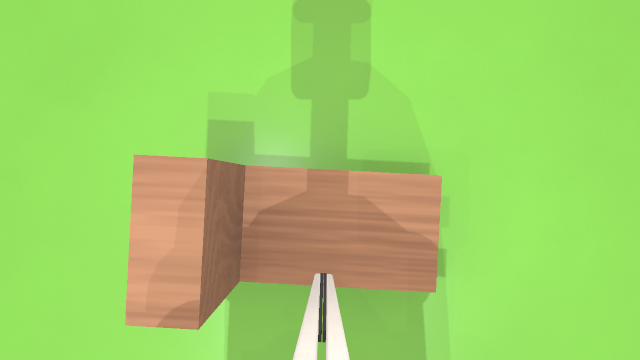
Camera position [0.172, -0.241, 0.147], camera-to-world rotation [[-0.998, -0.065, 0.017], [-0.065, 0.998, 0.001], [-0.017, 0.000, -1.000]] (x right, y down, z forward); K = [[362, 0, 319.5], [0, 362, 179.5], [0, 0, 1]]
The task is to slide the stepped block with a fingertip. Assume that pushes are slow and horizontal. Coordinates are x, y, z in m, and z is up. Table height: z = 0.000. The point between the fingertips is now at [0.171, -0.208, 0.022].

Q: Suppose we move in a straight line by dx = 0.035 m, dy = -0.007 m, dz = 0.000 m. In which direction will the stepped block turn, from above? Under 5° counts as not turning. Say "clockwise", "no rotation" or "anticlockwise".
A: clockwise

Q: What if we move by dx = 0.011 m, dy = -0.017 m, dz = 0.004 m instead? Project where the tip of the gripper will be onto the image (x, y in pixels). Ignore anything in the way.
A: [295, 229]

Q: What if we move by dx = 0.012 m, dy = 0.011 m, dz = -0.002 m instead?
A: [288, 304]
